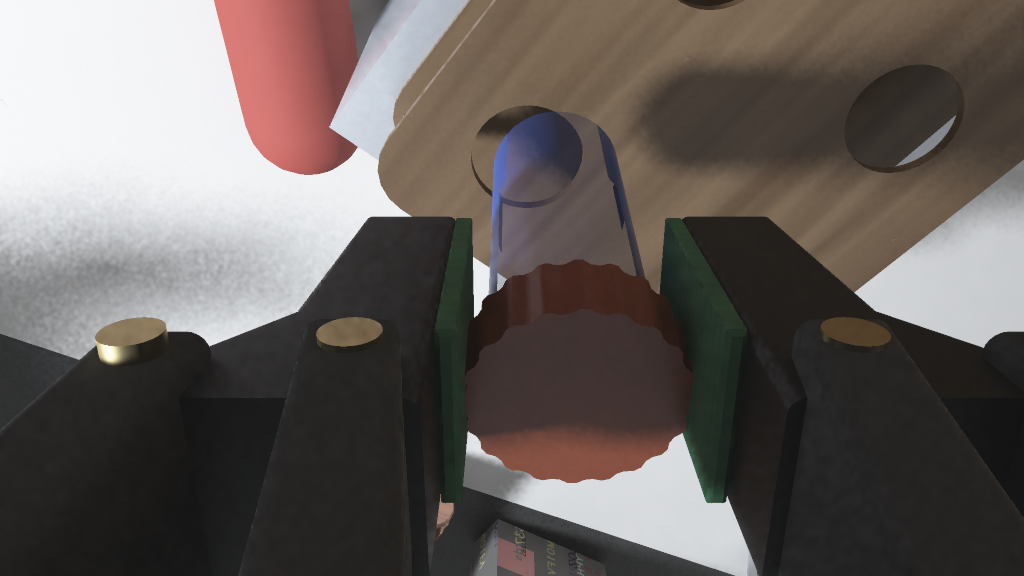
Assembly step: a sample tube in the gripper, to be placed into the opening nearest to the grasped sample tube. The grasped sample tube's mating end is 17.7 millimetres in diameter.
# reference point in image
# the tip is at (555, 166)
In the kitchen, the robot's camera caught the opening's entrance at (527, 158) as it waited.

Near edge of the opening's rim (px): (523, 105)
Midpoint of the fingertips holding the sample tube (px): (566, 286)
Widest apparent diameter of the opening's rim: 112 px
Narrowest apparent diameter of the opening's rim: 102 px
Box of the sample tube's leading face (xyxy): [499, 114, 610, 214]
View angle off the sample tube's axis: 27°
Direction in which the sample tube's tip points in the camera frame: [0.00, -0.57, 0.82]
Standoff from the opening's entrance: 17.2 mm
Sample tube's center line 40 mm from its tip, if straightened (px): (571, 340)
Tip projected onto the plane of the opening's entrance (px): (550, 118)

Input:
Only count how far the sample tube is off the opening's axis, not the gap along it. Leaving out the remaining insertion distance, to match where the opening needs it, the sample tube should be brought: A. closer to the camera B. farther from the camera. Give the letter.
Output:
B

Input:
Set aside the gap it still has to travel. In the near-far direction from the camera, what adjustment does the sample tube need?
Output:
Move it farther from the camera.
